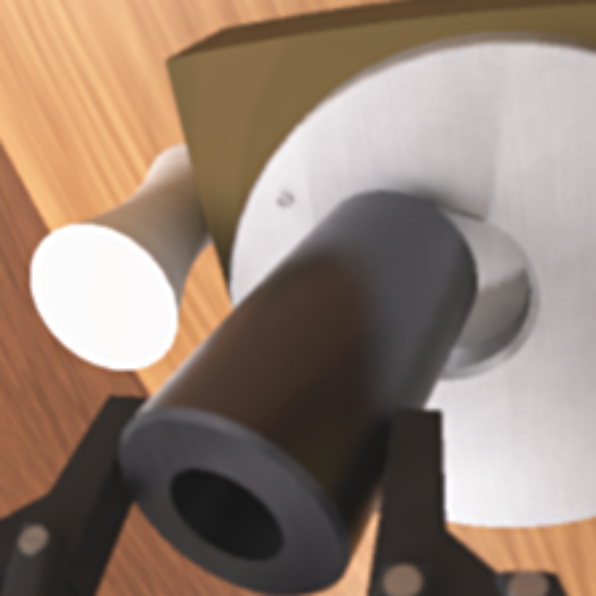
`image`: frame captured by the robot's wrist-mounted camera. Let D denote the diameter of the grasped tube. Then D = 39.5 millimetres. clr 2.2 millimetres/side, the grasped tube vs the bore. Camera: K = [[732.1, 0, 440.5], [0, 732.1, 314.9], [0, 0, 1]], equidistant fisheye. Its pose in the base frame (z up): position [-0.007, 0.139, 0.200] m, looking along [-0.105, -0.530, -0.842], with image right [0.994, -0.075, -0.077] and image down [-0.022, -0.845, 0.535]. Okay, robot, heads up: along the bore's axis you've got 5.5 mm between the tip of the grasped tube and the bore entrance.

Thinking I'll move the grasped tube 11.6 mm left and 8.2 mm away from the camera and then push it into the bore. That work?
No. That move goes the wrong way. Swing the grasped tube's tail end 11° right and 3° towards the camera, pivoting on its tip. Move the grasped tube 11.6 mm right and 8.2 mm away from the camera. Then push it straight in.
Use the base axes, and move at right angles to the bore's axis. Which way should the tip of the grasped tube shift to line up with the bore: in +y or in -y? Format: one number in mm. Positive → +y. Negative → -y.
-11.0
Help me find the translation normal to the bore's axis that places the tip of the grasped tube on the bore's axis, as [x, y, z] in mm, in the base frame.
[9.0, -11.0, 0.0]
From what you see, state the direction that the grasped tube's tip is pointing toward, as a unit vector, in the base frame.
[0.20, -0.01, -0.98]
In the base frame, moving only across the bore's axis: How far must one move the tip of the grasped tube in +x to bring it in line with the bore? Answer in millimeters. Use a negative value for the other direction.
9.0
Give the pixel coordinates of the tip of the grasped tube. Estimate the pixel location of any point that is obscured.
(392, 271)
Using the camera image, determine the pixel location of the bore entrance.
(438, 300)
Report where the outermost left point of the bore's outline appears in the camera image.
(347, 281)
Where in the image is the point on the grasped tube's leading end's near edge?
(406, 194)
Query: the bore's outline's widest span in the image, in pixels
185 px
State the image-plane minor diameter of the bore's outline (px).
157 px
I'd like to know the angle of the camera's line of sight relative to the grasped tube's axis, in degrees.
35°
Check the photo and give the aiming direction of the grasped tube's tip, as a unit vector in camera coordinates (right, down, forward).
[0.28, -0.52, 0.81]
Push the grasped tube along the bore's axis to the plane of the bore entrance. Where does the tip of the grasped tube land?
(396, 260)
